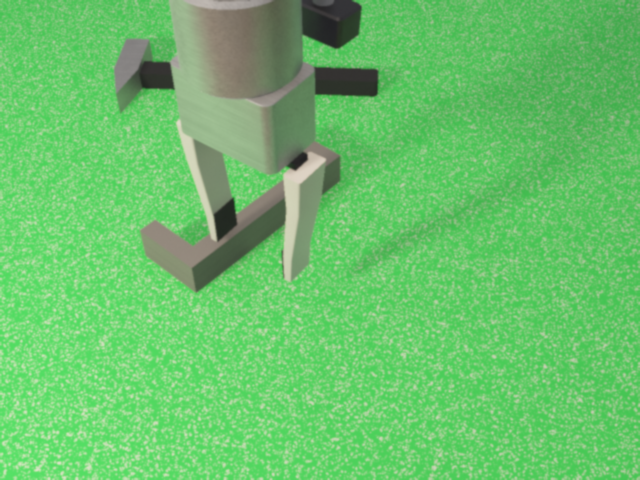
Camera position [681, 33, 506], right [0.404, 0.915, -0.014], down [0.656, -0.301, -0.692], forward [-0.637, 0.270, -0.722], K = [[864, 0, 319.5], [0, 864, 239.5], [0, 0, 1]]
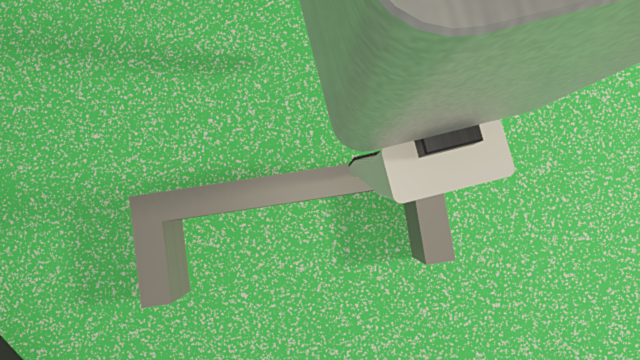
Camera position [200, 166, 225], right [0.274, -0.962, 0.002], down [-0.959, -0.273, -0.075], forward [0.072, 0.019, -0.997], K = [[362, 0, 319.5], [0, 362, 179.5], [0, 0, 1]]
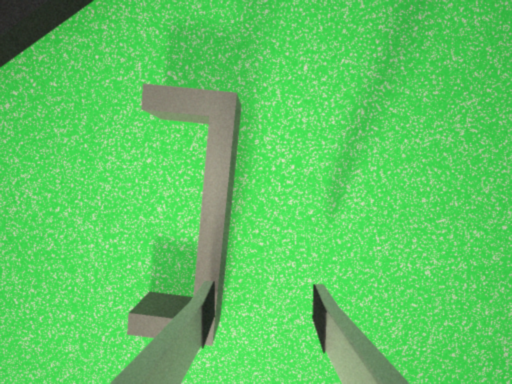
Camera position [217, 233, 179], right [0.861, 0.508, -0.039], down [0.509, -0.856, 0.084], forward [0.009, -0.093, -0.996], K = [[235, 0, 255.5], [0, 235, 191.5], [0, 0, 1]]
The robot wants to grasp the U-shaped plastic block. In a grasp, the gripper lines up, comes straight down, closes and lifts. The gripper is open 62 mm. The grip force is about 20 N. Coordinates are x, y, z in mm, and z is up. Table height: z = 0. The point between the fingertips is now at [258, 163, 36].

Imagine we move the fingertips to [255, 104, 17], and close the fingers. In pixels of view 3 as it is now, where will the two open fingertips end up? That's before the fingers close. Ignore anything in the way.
[178, 346] and [261, 349]

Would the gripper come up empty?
Yes

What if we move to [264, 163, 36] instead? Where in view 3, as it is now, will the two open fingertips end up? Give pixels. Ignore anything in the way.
[224, 303] and [321, 306]

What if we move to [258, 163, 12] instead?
[222, 280] and [306, 283]

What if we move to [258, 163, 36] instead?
[215, 298] and [312, 301]

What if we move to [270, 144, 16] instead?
[222, 312] and [307, 315]
